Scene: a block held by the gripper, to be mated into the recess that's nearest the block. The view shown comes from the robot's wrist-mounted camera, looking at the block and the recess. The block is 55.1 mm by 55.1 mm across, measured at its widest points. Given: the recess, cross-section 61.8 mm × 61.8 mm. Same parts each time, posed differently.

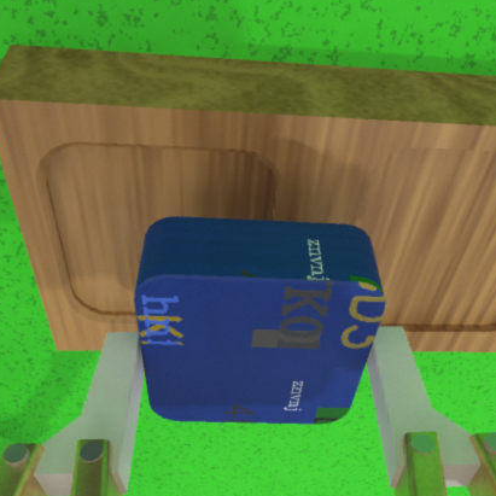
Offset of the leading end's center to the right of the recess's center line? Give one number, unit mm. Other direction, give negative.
24.5

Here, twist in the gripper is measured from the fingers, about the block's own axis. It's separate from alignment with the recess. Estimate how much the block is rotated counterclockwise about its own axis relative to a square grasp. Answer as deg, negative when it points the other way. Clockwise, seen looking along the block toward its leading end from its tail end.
-4

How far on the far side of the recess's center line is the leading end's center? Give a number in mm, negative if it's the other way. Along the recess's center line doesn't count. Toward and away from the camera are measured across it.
-1.8

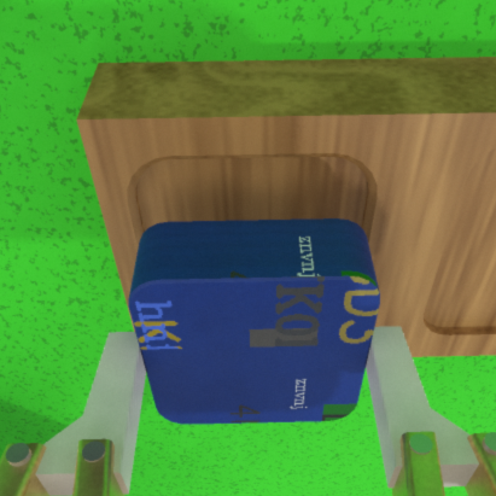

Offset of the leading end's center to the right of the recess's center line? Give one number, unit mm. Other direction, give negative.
0.0

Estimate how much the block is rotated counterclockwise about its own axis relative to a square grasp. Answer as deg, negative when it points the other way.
0

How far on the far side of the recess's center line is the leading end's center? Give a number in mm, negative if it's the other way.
0.0

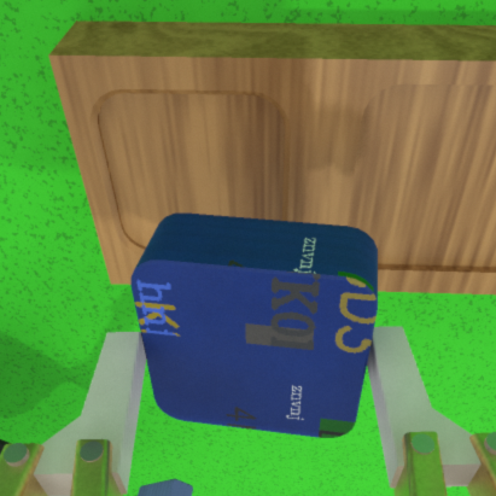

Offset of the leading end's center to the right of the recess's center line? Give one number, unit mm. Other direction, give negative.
26.4

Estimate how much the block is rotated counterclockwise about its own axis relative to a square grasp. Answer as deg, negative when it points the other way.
0

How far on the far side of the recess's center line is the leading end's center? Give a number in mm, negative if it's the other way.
-6.8

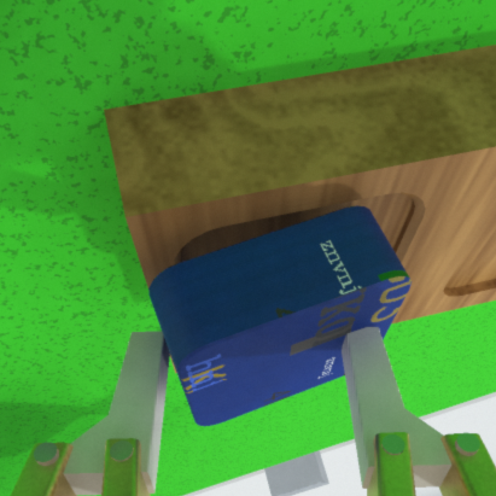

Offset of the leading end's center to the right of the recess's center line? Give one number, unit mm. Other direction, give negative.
-9.8

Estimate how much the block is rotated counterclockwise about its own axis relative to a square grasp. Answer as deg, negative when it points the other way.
-1

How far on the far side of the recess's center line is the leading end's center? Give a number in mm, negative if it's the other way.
-12.0

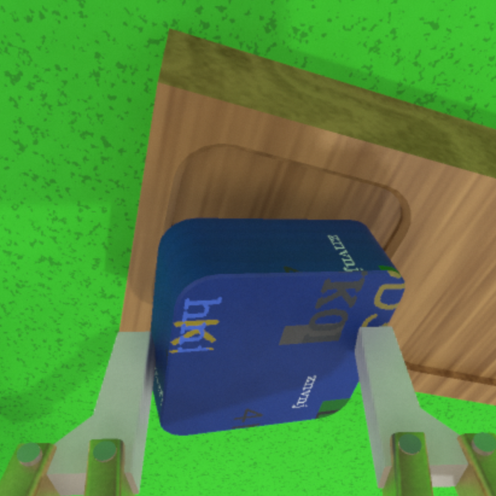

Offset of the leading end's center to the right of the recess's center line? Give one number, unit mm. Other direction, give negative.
-5.8

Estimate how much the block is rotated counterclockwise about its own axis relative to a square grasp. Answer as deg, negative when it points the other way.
-13

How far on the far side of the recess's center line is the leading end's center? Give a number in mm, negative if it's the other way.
-1.8

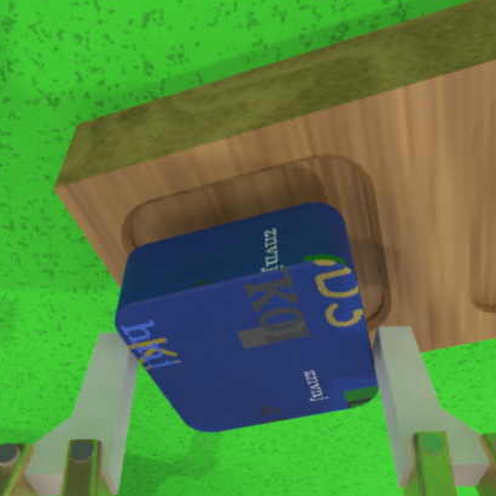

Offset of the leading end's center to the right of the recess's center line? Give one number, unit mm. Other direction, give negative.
-3.0

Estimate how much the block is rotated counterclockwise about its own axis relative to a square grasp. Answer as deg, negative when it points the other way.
16

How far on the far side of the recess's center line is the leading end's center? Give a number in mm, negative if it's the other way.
0.6
